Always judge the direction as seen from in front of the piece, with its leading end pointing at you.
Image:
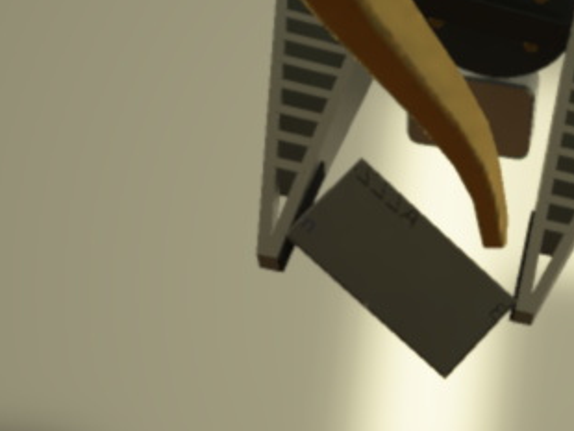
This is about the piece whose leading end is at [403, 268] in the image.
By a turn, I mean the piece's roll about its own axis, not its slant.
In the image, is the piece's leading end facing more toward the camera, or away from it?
toward
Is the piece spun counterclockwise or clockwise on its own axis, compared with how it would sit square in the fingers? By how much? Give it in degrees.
clockwise, 30 degrees
